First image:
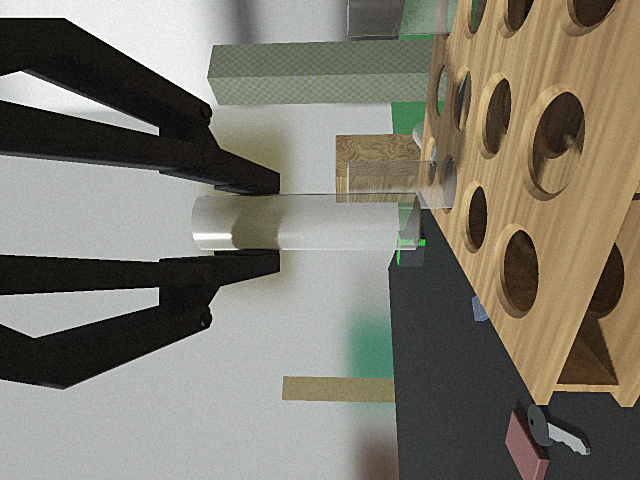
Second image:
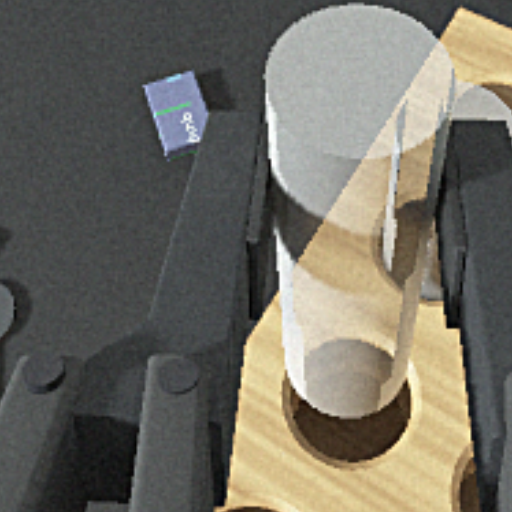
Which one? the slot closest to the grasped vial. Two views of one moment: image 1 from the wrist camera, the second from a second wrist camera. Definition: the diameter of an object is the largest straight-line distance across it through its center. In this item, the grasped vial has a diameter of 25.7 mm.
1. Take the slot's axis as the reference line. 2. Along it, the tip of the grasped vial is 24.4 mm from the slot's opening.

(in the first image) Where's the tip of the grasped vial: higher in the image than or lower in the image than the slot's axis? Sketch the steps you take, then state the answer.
Leading end at (416, 221), slot at (472, 217)
Gap along the axis ≈ 24.4 mm
Pushed straight in, it lands at (472, 221)
Its miss has a component of 3.6 px down in the image
Scale that way ≈ 2.27 px/mm
Offset = 3.6 / 2.27 = 1.6 mm
=> Lower
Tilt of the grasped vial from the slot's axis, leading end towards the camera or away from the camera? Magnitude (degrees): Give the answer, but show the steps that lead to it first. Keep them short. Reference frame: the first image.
If it were straight, the grasped vial would be seen about 78° from end-on
It's seen about 80° from end-on
Its tail end leans 80 - 78 = 2° away from the camera, so its leading end points towards the camera
=> 2° towards
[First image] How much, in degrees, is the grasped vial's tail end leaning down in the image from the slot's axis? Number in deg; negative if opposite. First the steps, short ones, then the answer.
Leading end at (416, 221)
50 mm back along its center line: (304, 222)
If it were straight, that would be at (304, 221)
The difference has a component of 0.4 px down in the image
At about 2.2 px/mm, that's 0.4 / 2.2 = 0.2 mm
Its tail end leans asin(0.2 / 50) = 0° that way
=> 0
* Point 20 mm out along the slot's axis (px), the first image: (426, 217)
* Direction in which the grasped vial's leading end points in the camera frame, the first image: [1.00, 0.00, -0.09]
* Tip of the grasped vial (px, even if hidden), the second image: (346, 355)
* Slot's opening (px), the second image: (351, 394)
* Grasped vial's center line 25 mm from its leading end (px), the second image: (348, 305)
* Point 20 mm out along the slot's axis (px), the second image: (353, 364)
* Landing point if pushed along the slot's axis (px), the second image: (344, 393)
